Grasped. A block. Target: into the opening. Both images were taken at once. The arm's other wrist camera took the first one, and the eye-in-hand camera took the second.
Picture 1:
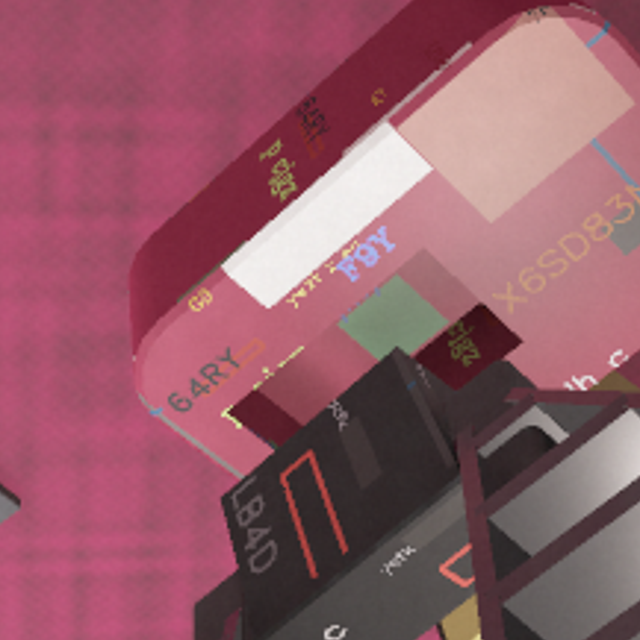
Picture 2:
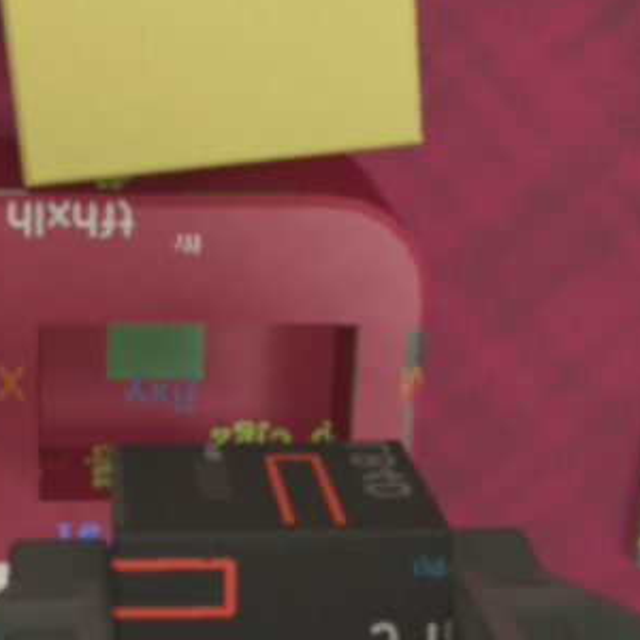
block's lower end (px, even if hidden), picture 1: [347, 449]
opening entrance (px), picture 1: [375, 377]
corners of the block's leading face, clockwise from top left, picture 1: [224, 494], [395, 347], [470, 405], [304, 542]
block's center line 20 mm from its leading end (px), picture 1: [402, 586]
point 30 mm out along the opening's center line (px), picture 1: [437, 547]
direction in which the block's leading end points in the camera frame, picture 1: [-0.20, -0.48, 0.86]
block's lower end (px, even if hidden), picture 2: [254, 514]
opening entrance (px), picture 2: [196, 414]
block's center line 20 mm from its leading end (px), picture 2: [281, 616]
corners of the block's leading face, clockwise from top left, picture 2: [114, 446], [394, 442], [391, 582], [116, 586]
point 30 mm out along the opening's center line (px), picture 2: [225, 575]
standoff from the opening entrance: 13.3 mm
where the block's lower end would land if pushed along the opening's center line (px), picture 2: [238, 449]
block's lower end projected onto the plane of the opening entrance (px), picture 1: [327, 381]
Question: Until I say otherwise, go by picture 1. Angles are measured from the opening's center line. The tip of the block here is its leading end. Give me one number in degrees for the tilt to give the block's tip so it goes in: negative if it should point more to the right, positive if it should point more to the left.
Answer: -4°
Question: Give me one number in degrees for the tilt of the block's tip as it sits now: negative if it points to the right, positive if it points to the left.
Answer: +4°
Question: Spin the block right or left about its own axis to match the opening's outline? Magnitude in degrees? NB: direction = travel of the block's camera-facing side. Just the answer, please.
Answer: right, 1°
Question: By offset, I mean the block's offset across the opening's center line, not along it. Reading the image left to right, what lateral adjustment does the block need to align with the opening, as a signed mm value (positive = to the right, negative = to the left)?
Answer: +6.1 mm
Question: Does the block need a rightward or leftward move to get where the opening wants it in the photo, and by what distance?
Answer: Rightward, 6.1 mm
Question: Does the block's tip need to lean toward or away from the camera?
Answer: It needs to lean away from the camera.
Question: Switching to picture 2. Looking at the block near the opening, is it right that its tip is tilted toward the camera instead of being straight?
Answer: No
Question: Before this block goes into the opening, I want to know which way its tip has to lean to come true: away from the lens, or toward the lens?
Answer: Toward the lens
